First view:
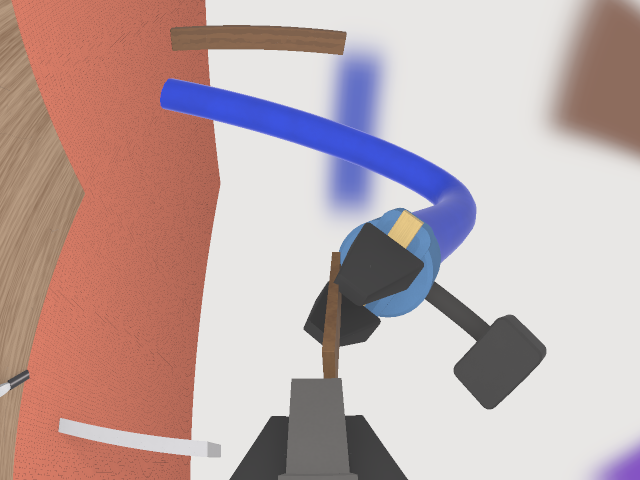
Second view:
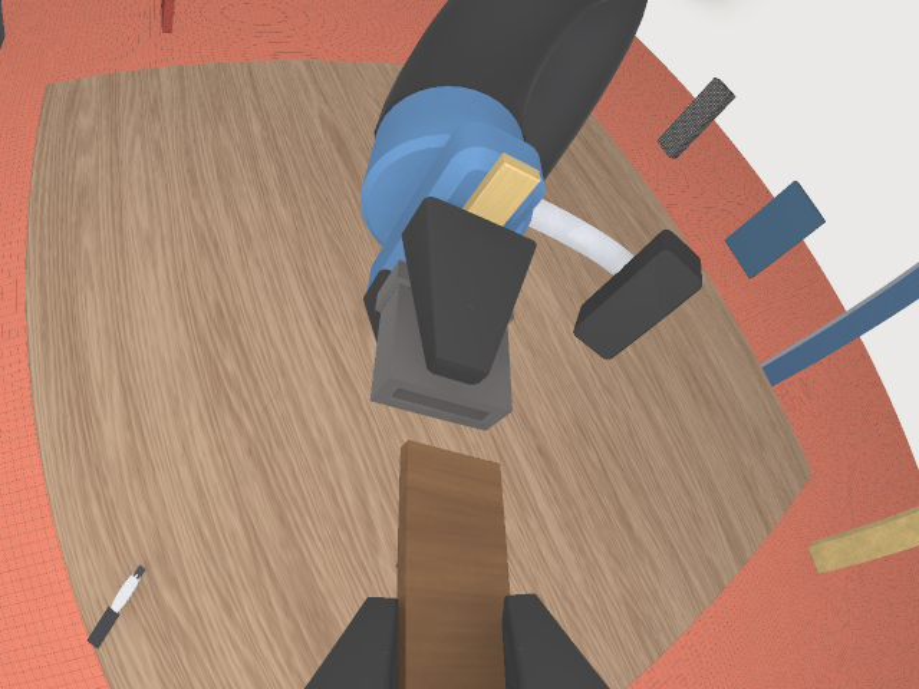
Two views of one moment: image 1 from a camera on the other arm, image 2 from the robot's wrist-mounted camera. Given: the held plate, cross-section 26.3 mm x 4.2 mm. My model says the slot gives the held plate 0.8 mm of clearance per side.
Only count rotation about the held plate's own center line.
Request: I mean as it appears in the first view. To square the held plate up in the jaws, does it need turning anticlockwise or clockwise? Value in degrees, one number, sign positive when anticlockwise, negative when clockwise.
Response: -31
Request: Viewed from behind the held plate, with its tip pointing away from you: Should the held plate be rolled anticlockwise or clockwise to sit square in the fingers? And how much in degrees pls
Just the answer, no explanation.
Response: anticlockwise, 31°
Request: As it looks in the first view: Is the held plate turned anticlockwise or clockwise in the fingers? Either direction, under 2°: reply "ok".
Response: anticlockwise
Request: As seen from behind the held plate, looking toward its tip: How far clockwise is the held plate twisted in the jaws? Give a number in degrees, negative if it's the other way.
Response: 31
